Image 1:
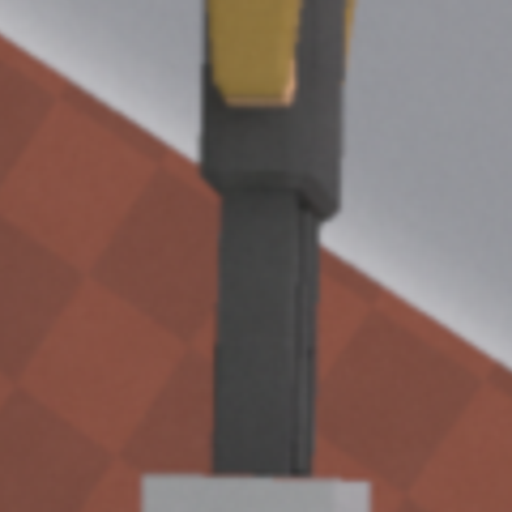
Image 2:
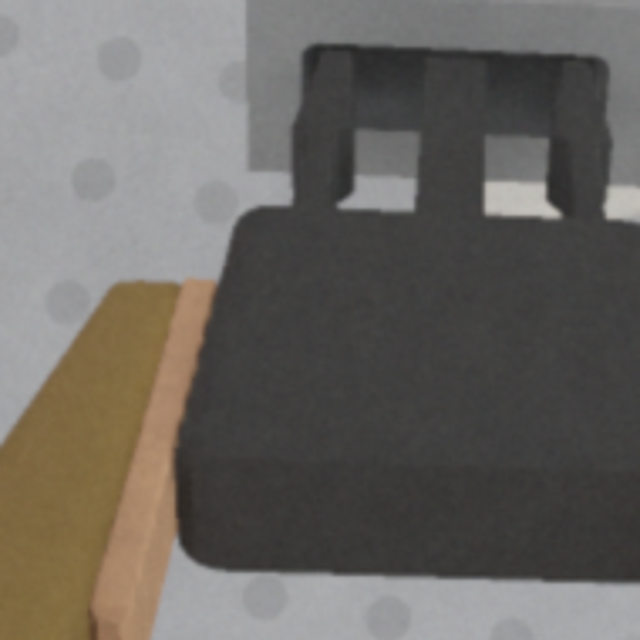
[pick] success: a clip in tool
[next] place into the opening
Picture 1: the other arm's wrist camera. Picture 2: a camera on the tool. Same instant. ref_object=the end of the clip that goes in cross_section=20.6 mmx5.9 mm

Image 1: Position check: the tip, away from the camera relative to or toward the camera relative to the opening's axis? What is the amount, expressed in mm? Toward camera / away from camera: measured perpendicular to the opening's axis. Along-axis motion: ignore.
0 mm
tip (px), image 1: x=265, y=476
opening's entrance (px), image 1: x=264, y=478
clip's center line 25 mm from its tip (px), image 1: x=274, y=165
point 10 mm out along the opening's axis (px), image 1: x=268, y=354
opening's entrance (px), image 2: x=454, y=92
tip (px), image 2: x=454, y=93
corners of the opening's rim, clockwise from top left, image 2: x=301, y=41, x=611, y=56, x=603, y=140, x=301, y=127
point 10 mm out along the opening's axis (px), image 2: x=451, y=164
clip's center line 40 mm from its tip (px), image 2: x=437, y=478
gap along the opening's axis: 0 mm
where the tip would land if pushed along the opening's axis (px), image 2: x=454, y=92
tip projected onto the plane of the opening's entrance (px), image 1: x=264, y=478
